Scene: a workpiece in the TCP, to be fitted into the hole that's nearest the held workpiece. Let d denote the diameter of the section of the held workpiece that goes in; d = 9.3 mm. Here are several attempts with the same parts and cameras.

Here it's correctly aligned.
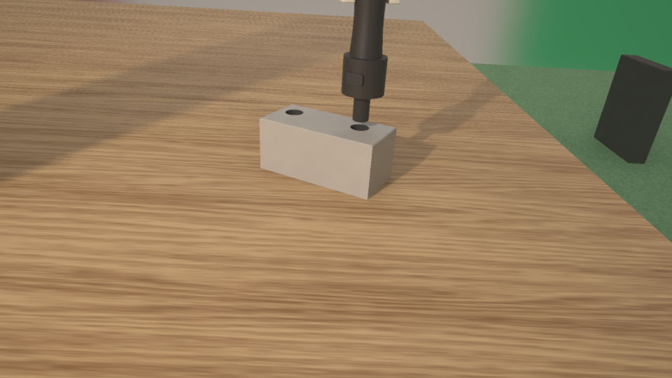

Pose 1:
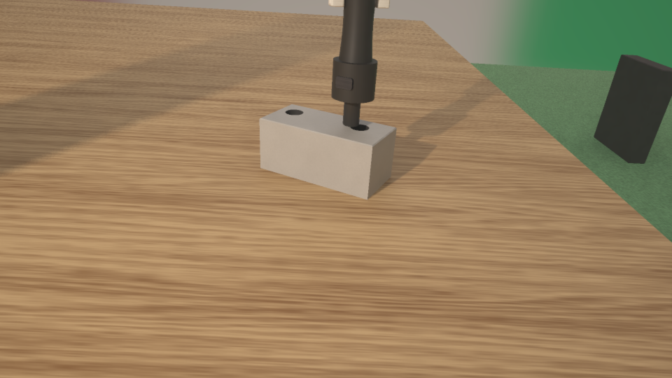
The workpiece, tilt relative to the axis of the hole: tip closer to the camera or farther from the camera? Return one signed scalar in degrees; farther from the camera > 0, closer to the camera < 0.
-1.1

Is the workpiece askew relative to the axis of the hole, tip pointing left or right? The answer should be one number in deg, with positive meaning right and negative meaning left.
0.1

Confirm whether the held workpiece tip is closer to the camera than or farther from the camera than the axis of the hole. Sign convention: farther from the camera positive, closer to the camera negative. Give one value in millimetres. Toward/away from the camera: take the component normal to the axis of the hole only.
-3
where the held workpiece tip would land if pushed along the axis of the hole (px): (350, 128)
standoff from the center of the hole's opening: 2 mm

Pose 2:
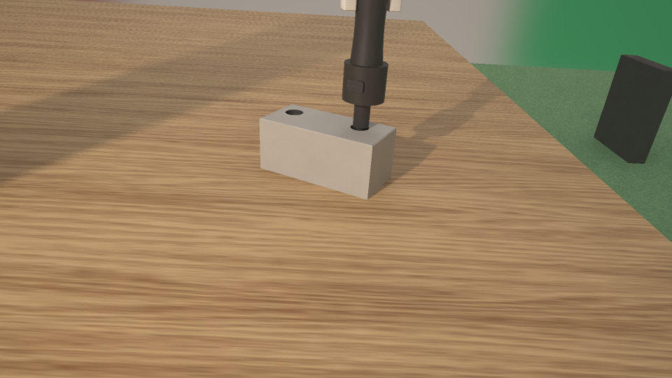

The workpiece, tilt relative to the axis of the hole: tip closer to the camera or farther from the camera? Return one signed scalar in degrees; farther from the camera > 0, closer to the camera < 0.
-0.1

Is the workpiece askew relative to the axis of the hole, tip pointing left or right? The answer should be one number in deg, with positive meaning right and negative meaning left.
-0.2

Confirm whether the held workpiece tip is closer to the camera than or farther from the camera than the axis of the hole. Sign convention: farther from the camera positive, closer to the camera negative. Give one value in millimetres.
0
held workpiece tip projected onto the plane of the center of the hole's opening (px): (360, 127)
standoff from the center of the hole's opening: 1 mm

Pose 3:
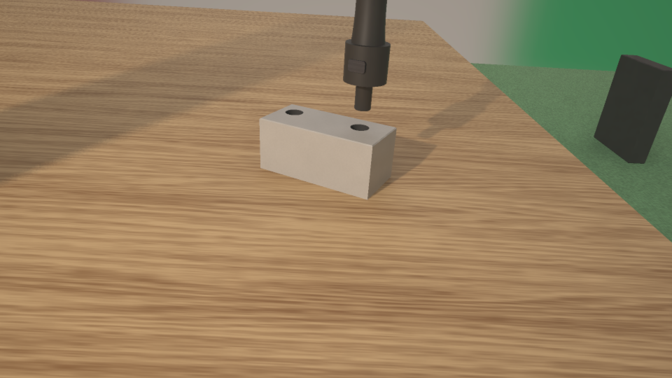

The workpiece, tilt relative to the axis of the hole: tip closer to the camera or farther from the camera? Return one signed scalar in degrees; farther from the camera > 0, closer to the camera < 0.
0.0

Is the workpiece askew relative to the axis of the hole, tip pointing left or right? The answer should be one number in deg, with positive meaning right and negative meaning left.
0.0

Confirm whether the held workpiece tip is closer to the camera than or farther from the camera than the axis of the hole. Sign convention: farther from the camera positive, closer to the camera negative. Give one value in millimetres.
-1
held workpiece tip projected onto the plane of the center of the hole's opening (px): (360, 128)
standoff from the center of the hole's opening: 11 mm

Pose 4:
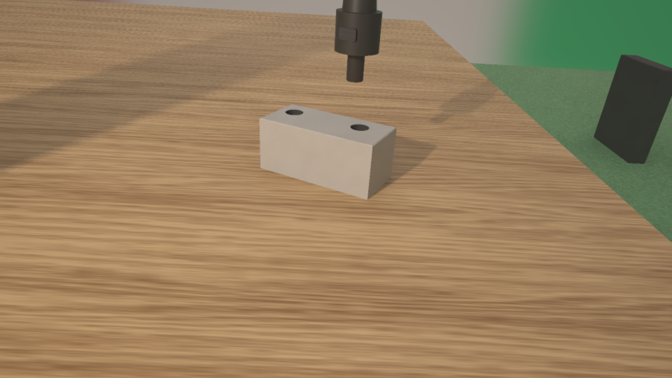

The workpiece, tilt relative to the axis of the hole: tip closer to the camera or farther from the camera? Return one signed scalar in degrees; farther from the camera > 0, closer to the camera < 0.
0.1

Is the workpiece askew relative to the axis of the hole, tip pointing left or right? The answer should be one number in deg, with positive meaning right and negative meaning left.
0.4

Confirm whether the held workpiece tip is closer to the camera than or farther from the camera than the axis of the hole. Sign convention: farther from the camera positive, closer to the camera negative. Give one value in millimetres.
1
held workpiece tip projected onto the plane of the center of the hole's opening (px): (351, 126)
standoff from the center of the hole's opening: 26 mm

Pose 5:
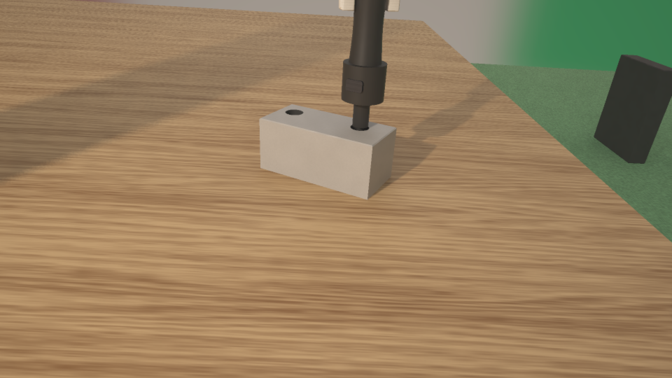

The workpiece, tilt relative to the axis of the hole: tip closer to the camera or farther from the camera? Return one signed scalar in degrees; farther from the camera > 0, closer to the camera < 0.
0.1

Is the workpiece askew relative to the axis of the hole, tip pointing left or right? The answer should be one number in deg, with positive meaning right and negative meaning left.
0.3

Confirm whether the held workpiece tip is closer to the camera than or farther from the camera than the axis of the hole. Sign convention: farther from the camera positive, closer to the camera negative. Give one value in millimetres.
1
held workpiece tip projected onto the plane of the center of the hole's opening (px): (360, 127)
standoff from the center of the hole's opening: 1 mm

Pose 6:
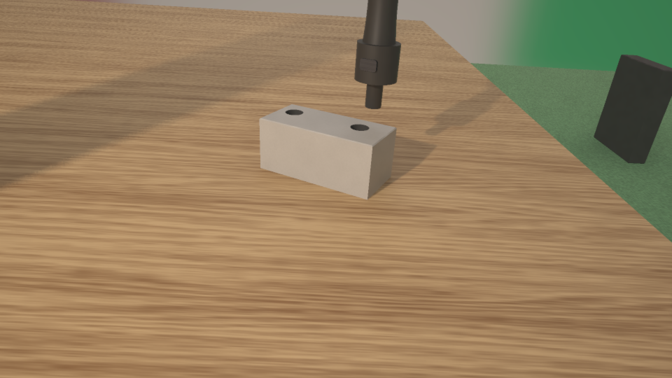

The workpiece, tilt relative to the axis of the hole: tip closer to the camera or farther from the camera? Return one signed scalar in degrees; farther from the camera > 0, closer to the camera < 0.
0.0

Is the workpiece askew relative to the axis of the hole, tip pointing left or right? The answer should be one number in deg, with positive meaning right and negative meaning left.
0.0

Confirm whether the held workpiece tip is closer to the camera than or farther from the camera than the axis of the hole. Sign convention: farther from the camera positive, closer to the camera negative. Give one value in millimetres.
6
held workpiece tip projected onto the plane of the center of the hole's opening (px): (371, 124)
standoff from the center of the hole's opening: 11 mm
